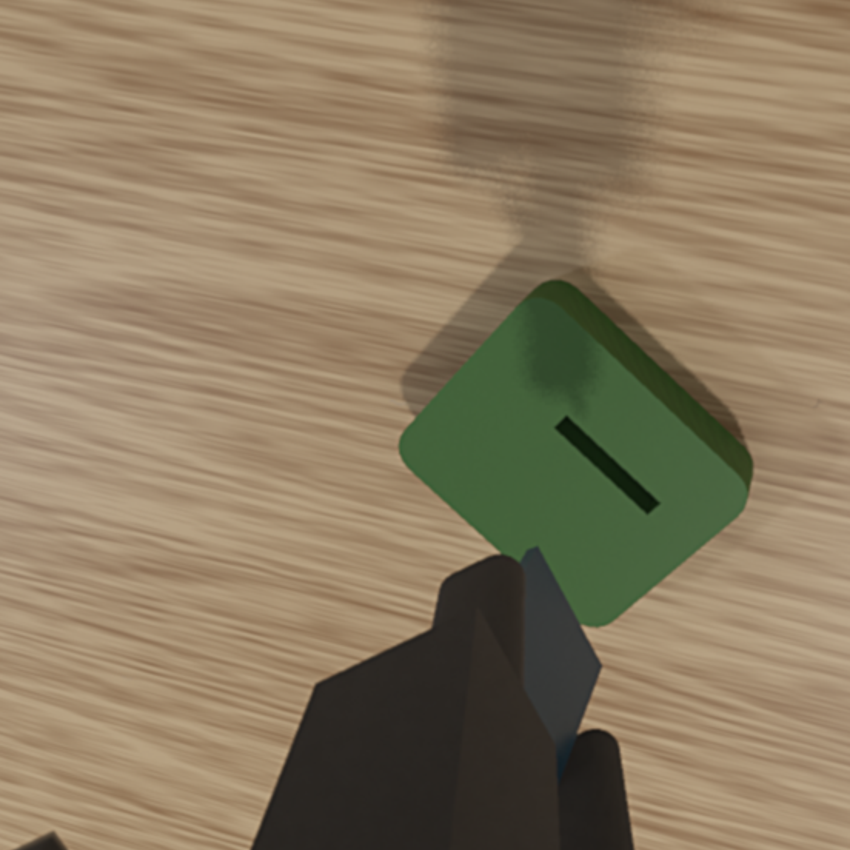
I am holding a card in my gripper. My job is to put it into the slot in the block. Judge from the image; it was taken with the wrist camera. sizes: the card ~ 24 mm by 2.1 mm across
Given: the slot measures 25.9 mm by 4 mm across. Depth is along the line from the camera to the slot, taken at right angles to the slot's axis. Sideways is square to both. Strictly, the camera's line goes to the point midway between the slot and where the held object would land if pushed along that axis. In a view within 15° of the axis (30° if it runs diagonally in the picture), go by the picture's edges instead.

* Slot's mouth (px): (607, 465)
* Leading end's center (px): (565, 608)
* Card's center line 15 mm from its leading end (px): (542, 657)
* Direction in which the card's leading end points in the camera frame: [0.26, -0.40, 0.88]
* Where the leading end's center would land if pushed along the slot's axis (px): (619, 491)

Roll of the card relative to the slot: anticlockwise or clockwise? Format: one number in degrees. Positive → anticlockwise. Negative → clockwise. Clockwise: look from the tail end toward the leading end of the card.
-21

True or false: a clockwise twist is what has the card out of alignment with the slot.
True

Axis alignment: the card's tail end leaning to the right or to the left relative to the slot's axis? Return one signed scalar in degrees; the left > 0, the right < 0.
0

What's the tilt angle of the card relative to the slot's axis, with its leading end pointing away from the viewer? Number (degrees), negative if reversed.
0

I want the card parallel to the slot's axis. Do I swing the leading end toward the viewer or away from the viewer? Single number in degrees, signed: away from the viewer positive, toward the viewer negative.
0

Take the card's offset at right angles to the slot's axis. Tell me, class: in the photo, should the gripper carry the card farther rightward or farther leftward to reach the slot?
It should carry it farther leftward.

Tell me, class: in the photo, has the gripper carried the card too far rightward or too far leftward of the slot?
It has carried it too far rightward.

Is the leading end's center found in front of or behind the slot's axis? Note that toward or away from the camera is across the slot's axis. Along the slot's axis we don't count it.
Behind

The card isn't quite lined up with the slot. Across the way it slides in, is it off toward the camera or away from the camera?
away
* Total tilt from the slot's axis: 0°
